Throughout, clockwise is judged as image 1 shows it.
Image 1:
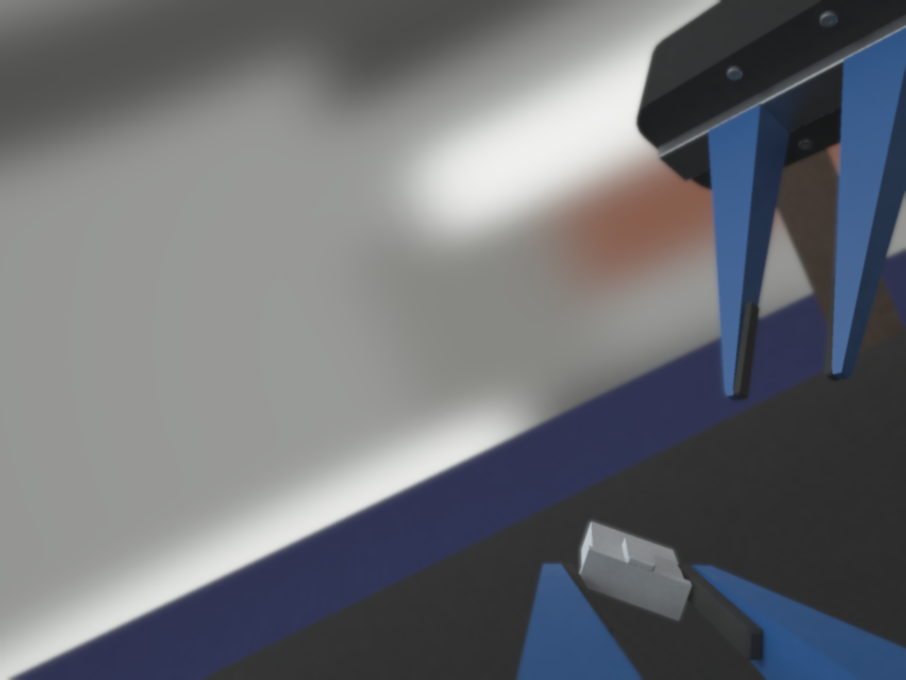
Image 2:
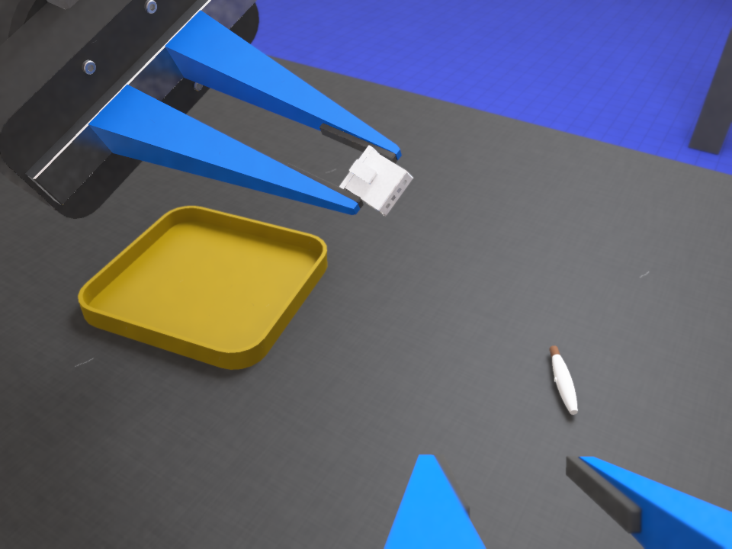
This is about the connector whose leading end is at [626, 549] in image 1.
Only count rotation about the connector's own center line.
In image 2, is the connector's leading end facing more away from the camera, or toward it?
toward

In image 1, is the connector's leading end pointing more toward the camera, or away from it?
away

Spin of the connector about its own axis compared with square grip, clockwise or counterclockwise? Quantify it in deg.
clockwise, 16.7 degrees

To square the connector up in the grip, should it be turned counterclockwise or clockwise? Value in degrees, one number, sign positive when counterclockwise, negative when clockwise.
+16.7
